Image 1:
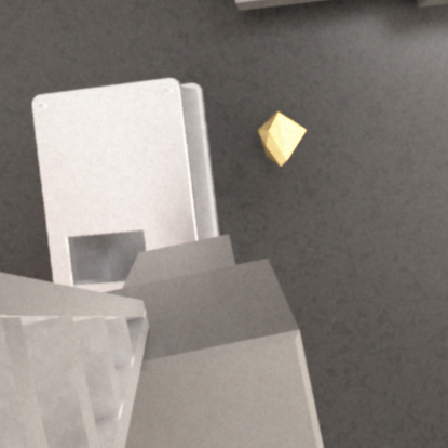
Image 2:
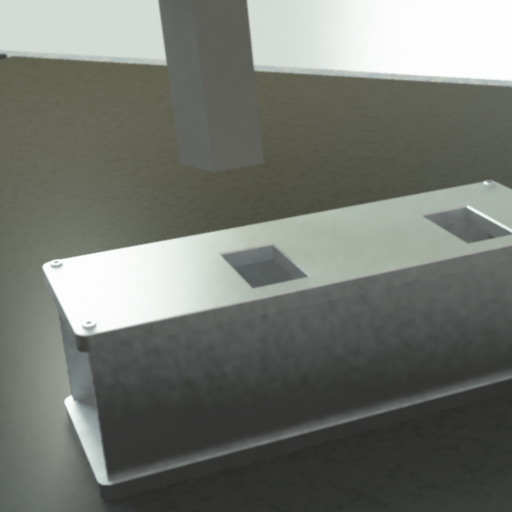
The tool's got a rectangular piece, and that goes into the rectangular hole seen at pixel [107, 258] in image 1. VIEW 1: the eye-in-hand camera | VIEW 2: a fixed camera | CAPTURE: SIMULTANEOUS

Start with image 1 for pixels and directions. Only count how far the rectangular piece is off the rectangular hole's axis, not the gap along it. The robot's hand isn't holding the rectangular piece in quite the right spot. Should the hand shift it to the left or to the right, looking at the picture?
It should shift it to the left.

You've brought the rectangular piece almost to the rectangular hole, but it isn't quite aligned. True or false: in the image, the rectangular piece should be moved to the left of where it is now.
True

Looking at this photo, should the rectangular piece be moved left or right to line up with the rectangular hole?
It should be moved left.

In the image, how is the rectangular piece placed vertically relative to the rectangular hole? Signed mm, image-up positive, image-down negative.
+5.2 mm

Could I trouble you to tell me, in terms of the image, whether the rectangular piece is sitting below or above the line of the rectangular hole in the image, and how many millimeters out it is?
Above, 5.2 mm

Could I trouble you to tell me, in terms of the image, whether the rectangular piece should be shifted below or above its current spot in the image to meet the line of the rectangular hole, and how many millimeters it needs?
Below, 5.2 mm

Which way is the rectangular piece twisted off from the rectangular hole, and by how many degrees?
Counterclockwise, 5°

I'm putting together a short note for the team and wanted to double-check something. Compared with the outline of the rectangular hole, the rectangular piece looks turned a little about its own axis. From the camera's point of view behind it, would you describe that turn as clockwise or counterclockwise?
Counterclockwise

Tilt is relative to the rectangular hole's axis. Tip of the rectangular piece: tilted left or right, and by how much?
Left by 9°
